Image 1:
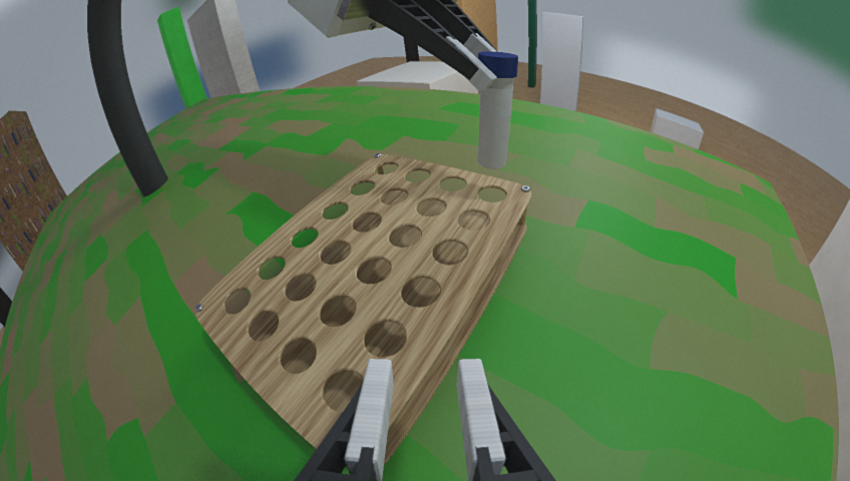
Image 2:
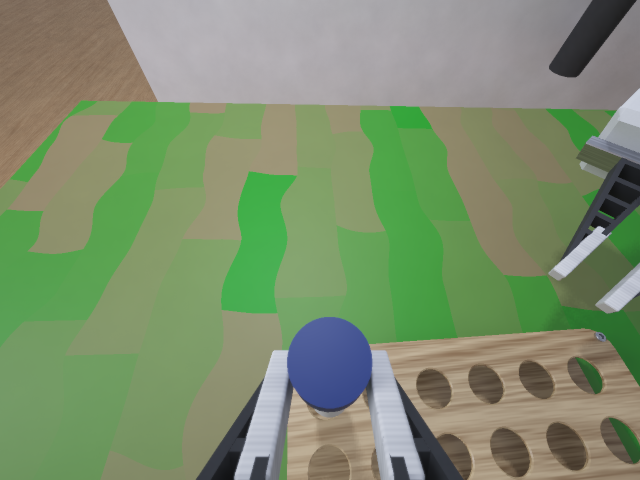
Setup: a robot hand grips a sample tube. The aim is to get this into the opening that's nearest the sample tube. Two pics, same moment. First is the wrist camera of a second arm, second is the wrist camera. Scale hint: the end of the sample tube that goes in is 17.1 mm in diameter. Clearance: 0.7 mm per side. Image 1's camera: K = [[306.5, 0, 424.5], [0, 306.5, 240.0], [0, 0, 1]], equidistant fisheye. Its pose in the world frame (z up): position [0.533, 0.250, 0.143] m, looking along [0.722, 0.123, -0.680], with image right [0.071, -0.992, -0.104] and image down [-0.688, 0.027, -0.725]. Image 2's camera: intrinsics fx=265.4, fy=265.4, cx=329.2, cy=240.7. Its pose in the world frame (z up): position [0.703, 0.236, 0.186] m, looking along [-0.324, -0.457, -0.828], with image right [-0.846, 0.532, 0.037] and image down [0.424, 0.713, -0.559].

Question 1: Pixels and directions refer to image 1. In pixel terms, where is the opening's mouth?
(492, 193)

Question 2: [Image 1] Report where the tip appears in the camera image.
(491, 162)

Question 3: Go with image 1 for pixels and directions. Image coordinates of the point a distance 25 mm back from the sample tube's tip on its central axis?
(494, 124)

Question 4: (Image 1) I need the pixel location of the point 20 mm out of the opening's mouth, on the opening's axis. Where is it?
(492, 166)

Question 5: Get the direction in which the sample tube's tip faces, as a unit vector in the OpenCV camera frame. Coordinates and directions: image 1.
[0.05, 0.73, 0.68]

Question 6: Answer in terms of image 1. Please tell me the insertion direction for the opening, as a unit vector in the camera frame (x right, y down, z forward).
[0.10, 0.73, 0.68]

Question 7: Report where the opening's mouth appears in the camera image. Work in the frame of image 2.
(325, 397)

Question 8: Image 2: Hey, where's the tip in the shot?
(329, 394)

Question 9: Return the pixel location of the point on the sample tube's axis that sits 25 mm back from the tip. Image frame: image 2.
(329, 384)

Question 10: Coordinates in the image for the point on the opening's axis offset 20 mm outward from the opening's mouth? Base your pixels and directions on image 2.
(326, 394)

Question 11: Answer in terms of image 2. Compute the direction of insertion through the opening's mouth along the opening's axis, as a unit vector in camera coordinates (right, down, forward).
[-0.04, 0.56, 0.83]

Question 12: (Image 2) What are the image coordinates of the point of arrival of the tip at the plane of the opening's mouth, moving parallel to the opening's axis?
(328, 397)

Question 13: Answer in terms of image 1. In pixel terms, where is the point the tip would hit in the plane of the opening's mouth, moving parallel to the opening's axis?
(490, 194)

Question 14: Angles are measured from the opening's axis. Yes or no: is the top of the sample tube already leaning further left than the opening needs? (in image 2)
yes

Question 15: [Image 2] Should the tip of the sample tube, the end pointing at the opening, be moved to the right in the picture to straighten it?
No

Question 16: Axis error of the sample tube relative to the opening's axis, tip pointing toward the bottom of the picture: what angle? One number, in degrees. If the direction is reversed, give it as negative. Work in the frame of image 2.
+2.6

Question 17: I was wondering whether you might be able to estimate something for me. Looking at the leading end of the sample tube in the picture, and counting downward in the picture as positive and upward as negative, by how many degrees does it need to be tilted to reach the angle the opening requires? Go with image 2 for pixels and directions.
-2.6°

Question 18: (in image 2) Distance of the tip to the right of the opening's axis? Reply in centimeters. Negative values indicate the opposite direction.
+0.13

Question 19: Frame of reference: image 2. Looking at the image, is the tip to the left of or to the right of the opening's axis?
right

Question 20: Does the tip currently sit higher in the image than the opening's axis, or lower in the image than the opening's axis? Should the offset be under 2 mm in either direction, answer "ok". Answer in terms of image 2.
ok

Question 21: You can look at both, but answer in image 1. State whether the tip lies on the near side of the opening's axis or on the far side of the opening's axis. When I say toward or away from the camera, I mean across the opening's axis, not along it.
near side
